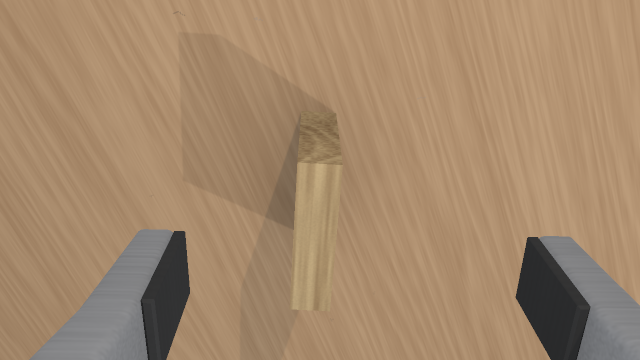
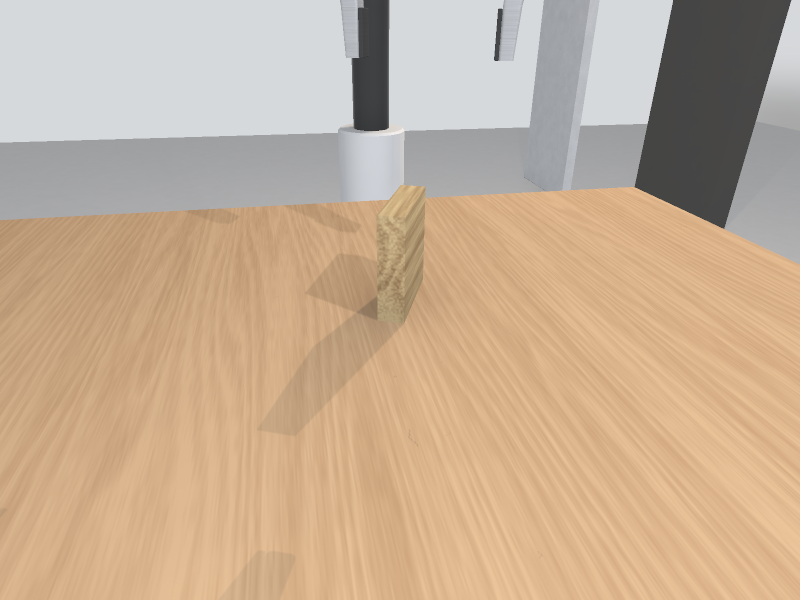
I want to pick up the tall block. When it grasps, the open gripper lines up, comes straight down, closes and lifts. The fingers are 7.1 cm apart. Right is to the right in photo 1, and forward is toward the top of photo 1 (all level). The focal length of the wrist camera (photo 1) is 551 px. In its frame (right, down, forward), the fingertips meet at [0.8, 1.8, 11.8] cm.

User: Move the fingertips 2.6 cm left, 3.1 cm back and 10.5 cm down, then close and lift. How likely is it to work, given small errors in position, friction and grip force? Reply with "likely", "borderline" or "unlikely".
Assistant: likely

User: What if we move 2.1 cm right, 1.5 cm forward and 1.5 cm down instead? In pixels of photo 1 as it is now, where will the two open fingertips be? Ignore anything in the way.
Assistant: [290, 170] and [600, 176]

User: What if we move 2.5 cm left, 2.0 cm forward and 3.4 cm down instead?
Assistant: [108, 121] and [387, 127]

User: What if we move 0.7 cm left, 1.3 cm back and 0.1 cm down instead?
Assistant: [163, 308] and [479, 312]

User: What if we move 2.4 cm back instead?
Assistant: [198, 351] and [505, 355]

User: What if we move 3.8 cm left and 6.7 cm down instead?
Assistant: [114, 153] and [334, 157]
